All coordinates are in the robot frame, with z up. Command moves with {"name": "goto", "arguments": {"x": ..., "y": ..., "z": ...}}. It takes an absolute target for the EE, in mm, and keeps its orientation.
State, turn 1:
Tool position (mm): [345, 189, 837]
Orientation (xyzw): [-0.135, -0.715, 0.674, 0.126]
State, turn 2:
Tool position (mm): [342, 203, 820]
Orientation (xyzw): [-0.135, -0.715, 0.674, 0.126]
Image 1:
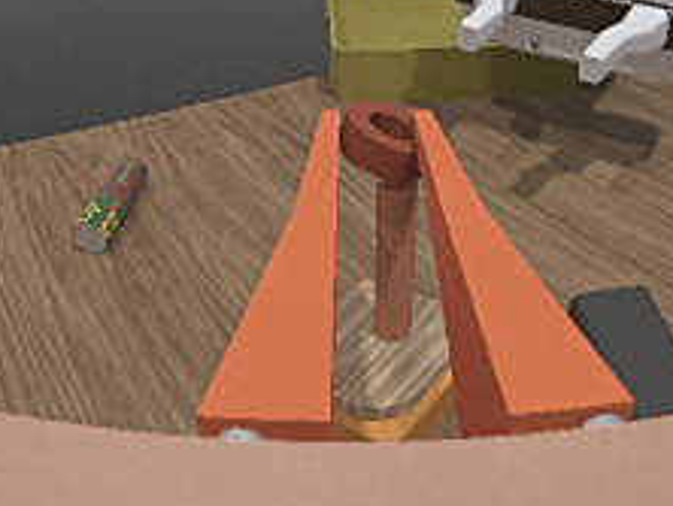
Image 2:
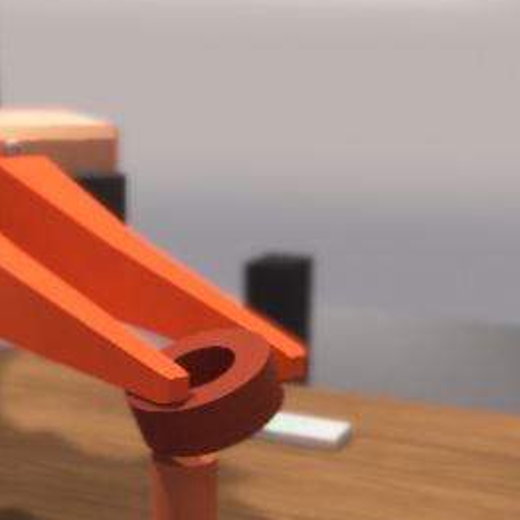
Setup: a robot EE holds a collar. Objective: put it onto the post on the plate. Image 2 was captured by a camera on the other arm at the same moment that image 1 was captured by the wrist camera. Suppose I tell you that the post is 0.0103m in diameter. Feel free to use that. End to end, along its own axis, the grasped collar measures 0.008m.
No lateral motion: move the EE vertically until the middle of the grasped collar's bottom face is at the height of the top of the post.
{"name": "goto", "arguments": {"x": 342, "y": 203, "z": 814}}

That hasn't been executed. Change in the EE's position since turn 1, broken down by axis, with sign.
[-3, 14, -17]

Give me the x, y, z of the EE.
[342, 203, 820]
